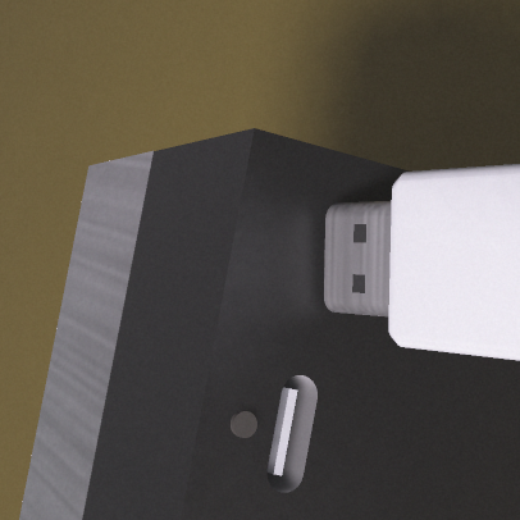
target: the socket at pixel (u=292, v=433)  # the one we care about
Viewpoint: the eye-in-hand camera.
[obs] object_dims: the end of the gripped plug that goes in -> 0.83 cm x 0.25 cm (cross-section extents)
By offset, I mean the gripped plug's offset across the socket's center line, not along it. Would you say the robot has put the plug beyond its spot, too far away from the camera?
Yes

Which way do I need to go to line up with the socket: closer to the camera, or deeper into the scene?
Closer to the camera.

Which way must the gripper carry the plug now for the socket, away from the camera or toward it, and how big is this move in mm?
Toward the camera, 1.8 mm.

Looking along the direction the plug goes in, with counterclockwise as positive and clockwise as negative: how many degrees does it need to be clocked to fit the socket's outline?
-12°

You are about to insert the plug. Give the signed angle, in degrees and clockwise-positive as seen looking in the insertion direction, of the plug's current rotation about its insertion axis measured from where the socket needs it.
-12°

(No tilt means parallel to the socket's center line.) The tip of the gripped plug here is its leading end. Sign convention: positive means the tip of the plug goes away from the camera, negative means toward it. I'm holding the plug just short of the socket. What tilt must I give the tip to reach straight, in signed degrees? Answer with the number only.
10

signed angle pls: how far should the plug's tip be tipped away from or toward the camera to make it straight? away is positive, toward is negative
+10°

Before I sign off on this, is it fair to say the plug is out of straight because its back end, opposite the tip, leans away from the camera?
Yes

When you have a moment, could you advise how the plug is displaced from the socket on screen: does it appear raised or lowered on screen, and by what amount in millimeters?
Raised, 13.6 mm
